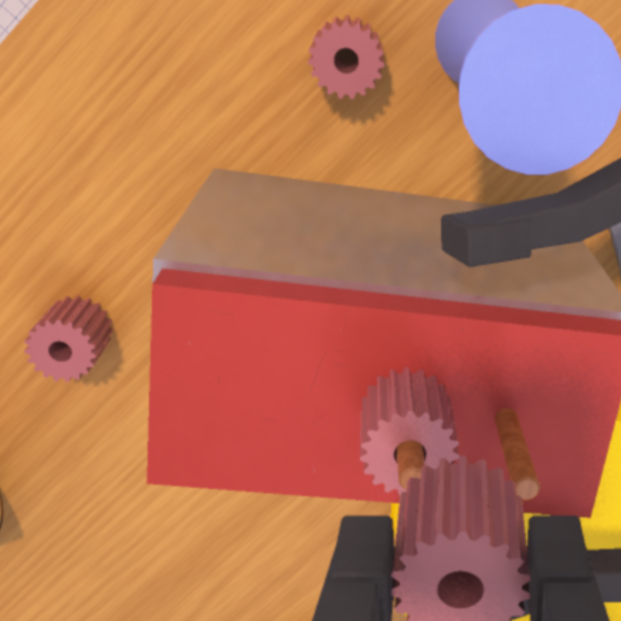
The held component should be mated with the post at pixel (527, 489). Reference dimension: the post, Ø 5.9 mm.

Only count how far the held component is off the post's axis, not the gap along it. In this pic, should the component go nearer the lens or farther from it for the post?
Farther

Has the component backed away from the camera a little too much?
No

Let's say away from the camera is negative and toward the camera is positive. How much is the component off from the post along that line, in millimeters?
+19.5 mm

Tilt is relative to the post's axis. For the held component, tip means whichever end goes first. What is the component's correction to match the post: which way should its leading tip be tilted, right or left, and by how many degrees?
Left, 5 degrees

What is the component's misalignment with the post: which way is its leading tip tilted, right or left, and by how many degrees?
Right, 5 degrees

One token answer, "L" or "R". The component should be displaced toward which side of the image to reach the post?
R
